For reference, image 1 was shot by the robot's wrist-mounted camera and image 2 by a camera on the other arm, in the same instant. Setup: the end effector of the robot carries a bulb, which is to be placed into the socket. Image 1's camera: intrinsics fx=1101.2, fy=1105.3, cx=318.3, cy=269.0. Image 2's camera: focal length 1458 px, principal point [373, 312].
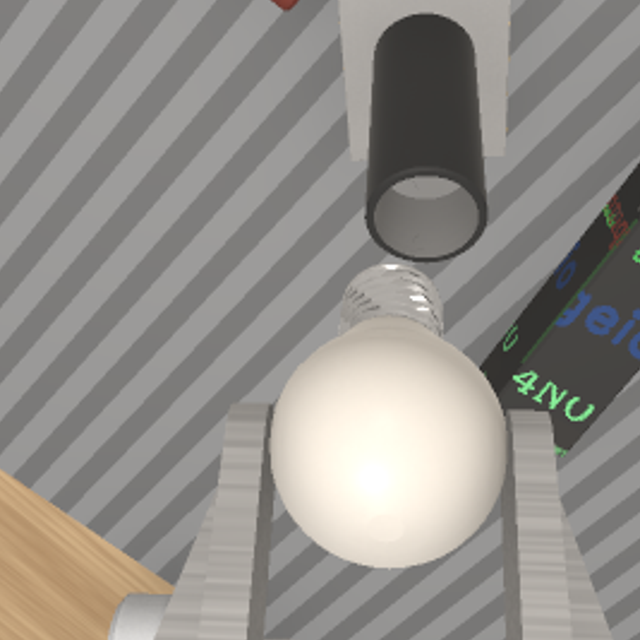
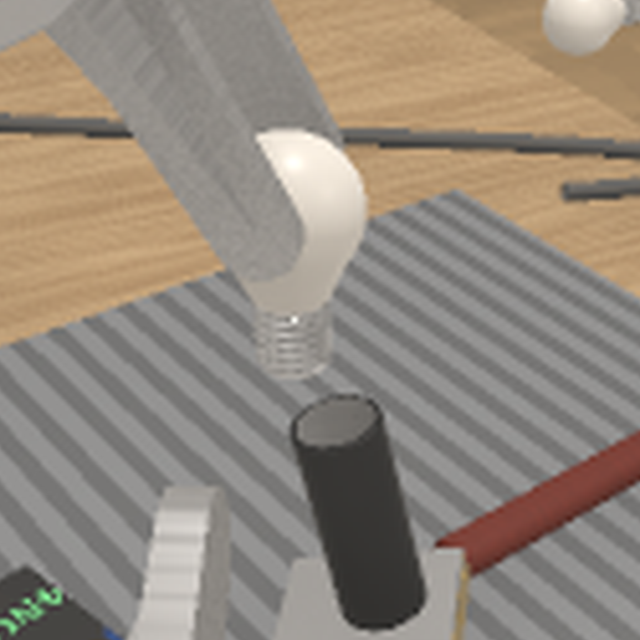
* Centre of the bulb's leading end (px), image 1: [391, 303]
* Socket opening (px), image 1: [426, 218]
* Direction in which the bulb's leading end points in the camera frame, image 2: [0.01, 0.84, 0.54]
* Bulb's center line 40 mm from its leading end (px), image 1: [386, 502]
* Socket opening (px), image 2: [335, 421]
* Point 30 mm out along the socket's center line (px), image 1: [427, 373]
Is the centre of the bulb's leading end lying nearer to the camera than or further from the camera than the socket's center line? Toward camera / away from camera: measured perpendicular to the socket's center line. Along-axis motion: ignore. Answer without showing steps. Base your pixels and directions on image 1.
Further
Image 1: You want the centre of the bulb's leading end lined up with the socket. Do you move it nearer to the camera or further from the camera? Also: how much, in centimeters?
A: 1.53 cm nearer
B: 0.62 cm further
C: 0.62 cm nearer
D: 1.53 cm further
C
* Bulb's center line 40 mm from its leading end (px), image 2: [284, 160]
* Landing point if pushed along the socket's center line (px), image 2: [308, 408]
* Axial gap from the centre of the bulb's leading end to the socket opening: 1.11 cm
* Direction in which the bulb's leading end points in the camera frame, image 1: [0.07, -0.50, 0.86]
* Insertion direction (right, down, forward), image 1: [0.07, -0.66, 0.75]
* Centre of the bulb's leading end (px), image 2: [294, 358]
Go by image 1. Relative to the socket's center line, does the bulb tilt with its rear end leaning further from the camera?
No
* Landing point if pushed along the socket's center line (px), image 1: [392, 251]
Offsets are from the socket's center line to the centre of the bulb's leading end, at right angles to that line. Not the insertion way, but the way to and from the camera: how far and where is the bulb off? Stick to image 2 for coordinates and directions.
6.6 mm too far from the camera
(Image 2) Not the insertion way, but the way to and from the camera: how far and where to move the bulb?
6.6 mm closer to the camera
